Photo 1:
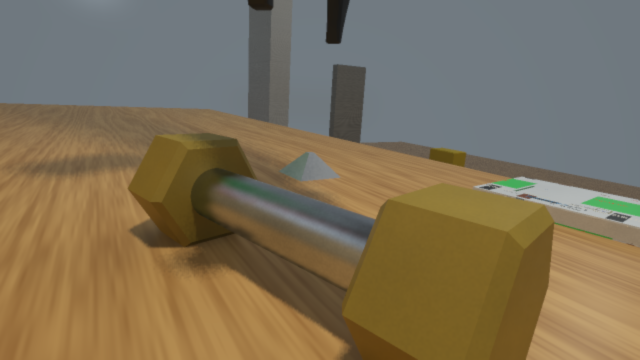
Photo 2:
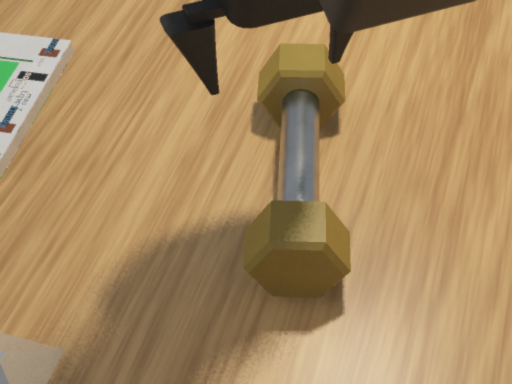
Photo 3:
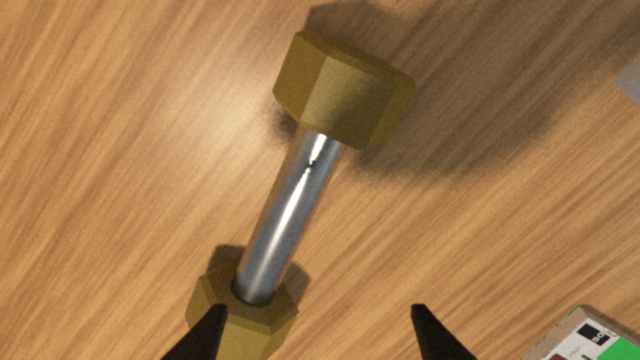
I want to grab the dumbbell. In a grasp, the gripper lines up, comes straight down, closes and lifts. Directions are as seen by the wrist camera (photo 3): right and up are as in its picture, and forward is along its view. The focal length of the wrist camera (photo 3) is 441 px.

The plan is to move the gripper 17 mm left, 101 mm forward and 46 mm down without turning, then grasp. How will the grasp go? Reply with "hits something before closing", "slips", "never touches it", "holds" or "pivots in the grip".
slips

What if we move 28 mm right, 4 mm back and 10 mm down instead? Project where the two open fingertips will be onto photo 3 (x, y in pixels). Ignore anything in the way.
(308, 345) and (497, 345)

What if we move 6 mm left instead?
(208, 309) and (391, 310)

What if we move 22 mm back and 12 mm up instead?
(212, 290) and (427, 290)

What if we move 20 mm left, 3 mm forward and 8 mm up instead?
(173, 282) and (352, 282)
